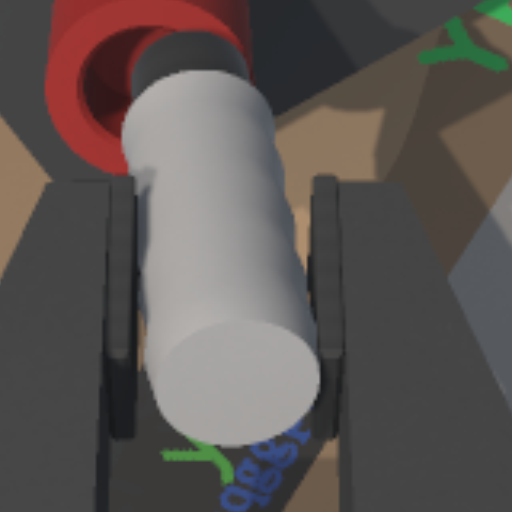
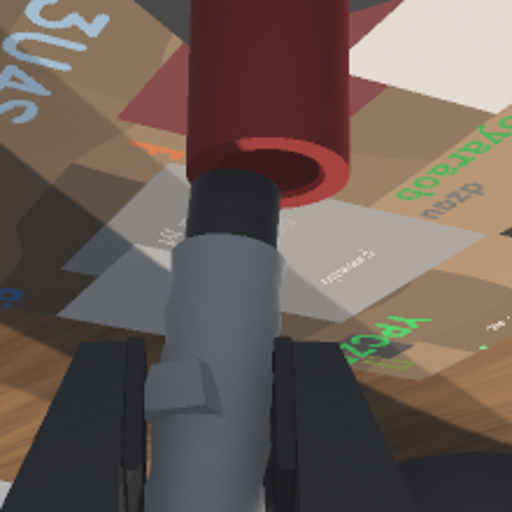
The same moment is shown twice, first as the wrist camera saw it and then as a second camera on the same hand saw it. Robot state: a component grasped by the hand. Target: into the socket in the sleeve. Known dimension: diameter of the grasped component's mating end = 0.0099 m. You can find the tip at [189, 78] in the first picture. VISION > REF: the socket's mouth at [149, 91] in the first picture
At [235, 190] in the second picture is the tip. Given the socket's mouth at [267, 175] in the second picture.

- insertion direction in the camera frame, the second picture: [0.02, -0.96, 0.28]
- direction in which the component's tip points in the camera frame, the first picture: [-0.10, -0.61, 0.78]
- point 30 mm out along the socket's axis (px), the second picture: [264, 442]
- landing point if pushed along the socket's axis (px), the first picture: [189, 72]
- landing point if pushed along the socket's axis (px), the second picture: [236, 181]
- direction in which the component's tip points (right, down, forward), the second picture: [0.10, -0.93, 0.35]
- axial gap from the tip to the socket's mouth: 1.0 mm
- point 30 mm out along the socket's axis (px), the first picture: [146, 289]

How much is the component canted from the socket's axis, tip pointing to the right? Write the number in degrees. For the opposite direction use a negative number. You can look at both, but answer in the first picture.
-4

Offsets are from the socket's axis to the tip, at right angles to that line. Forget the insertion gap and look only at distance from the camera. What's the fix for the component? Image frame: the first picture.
Move it away from the camera.

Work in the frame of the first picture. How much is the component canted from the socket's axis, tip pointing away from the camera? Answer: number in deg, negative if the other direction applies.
-4

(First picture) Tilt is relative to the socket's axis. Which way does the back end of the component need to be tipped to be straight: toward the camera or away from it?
The back end needs to be tipped toward the camera.

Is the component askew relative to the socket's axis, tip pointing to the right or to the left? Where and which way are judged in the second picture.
right
